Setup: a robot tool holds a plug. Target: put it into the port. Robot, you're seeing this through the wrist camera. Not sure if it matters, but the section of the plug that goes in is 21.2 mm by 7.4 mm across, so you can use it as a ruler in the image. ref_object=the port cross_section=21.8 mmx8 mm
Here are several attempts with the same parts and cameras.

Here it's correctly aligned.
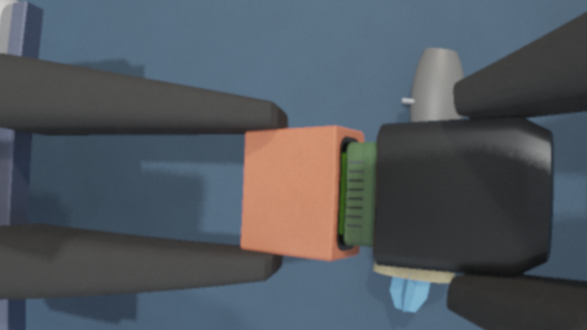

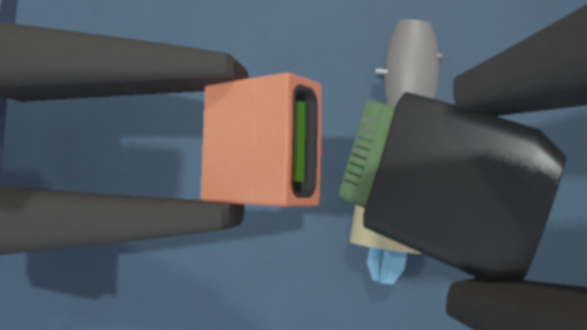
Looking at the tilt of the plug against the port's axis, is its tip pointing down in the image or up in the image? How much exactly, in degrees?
up, 18.1 degrees
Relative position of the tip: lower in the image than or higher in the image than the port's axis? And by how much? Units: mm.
lower, 2 mm
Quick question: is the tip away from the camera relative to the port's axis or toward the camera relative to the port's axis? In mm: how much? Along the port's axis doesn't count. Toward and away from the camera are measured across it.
away, 5 mm
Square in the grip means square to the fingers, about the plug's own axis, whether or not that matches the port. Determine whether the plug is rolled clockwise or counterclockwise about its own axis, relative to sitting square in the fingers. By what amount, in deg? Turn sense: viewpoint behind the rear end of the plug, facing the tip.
counterclockwise, 0.2 degrees

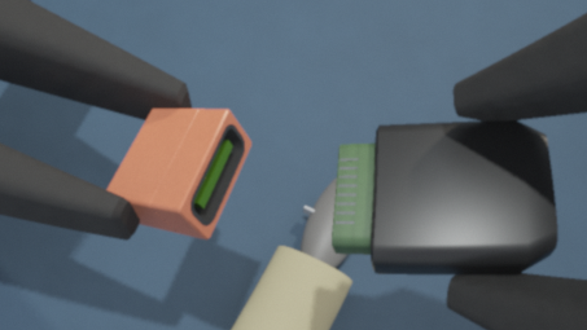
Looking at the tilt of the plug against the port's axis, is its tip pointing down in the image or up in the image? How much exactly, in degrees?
down, 6.3 degrees
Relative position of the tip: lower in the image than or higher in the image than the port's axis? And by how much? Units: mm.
lower, 2 mm
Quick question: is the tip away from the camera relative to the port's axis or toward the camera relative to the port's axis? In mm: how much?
0 mm
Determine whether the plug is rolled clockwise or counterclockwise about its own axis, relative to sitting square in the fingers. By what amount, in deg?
clockwise, 23.9 degrees

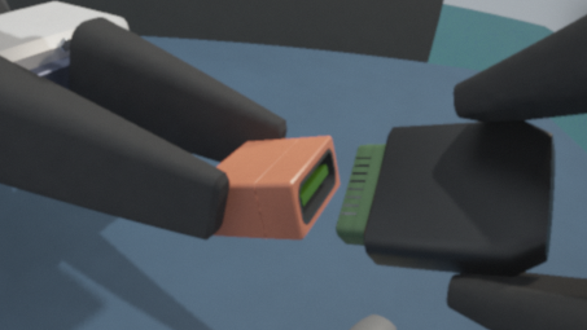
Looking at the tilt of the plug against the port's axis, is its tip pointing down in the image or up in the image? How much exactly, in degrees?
up, 2.2 degrees
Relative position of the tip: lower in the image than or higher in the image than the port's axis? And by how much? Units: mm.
lower, 2 mm
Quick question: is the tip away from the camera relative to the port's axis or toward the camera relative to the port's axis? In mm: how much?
toward, 4 mm
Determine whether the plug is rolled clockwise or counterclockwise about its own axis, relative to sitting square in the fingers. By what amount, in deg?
clockwise, 27.8 degrees

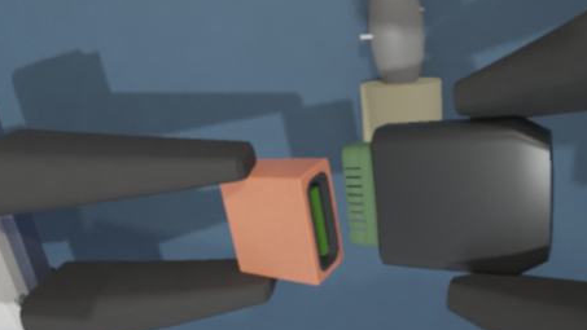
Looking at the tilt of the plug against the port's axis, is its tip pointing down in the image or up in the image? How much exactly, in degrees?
down, 0.3 degrees
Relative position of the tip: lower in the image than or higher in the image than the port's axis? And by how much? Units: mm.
higher, 7 mm
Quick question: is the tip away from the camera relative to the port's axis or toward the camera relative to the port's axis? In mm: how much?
toward, 7 mm
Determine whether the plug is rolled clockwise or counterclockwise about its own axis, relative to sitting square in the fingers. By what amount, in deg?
counterclockwise, 16.5 degrees

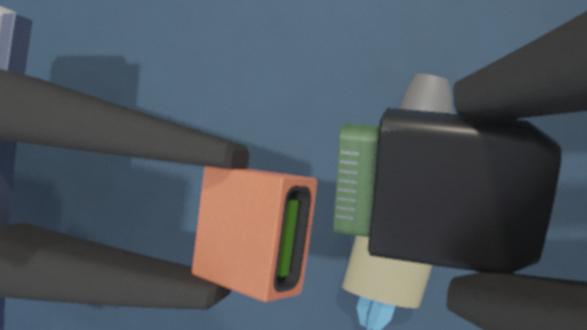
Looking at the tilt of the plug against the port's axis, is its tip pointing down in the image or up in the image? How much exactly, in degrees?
down, 2.0 degrees
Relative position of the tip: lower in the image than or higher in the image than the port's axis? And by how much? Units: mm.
higher, 14 mm
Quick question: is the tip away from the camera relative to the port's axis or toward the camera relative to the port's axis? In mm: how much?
toward, 7 mm
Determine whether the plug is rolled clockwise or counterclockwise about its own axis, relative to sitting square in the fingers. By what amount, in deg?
counterclockwise, 19.8 degrees

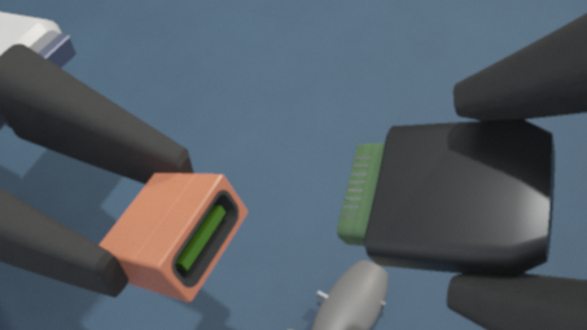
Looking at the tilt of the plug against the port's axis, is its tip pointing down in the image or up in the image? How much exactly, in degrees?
0.0 degrees
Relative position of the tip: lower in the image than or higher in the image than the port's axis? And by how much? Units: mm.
higher, 12 mm
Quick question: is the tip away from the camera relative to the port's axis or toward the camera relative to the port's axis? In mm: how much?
away, 14 mm
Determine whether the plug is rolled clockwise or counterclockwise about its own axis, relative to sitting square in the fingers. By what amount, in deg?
clockwise, 24.5 degrees
